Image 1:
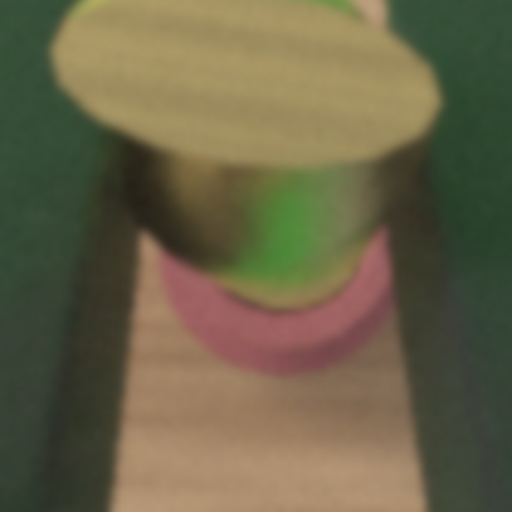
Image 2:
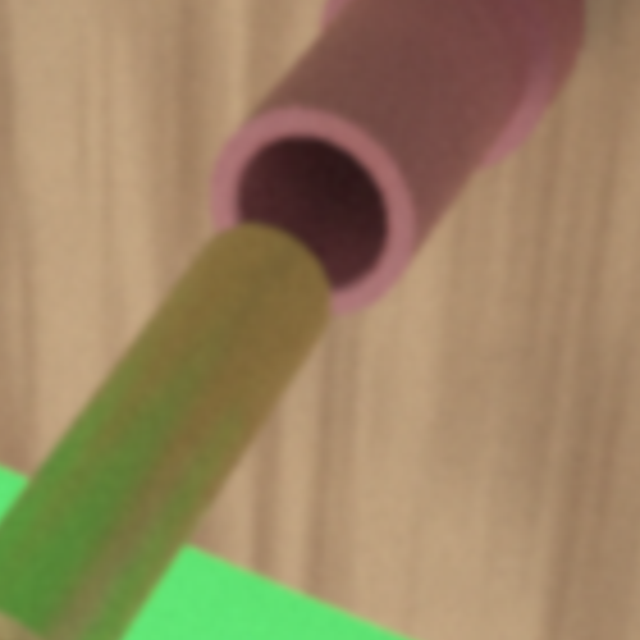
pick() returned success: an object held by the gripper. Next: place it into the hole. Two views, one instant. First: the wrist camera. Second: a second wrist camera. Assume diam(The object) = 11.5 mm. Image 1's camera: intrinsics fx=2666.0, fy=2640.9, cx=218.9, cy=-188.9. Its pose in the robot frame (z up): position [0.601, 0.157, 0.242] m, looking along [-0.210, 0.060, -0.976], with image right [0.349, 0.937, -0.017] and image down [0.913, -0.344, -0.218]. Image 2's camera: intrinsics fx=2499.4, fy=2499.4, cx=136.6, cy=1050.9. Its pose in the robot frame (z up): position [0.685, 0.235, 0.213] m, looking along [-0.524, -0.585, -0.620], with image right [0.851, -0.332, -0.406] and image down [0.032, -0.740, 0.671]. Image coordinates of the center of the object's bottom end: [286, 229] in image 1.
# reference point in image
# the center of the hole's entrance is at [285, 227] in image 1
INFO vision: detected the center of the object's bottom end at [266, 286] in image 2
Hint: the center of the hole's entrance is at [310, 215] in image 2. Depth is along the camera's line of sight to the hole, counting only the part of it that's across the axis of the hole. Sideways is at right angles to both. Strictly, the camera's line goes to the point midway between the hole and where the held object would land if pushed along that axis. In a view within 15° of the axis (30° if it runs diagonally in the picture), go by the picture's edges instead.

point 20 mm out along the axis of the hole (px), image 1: [286, 208]
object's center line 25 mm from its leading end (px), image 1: [282, 213]
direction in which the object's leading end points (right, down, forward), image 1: [0.04, 0.19, 0.98]
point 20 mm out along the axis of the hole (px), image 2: [214, 337]
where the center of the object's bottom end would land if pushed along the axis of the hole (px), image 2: [320, 216]
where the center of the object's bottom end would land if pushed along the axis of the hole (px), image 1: [285, 238]
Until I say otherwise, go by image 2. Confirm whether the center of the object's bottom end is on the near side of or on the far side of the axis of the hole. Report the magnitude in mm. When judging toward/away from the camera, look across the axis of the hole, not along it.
0.5 mm to the near side
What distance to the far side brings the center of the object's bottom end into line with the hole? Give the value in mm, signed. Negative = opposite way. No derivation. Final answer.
0.5
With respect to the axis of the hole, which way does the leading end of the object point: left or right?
left
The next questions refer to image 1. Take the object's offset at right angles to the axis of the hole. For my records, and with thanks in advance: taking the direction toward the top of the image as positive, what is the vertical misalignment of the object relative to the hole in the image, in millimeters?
-0.9 mm
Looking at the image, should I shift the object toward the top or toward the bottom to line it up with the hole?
Shift it toward the top of the image.
